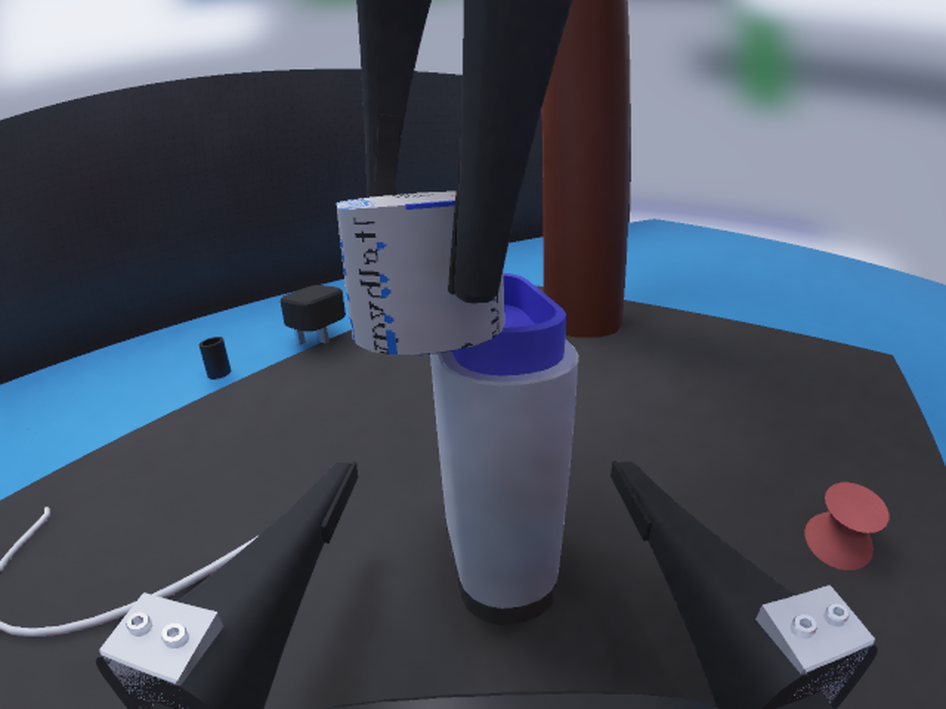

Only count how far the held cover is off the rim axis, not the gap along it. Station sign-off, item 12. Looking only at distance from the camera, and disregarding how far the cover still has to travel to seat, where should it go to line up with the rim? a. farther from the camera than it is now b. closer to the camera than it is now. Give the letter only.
a

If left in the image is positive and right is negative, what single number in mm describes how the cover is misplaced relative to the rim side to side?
+19 mm

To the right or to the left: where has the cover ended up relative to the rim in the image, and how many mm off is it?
To the left, 19 mm

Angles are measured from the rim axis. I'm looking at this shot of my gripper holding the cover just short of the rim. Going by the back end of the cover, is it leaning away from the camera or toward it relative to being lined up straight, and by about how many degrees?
Away from the camera, 1.9°
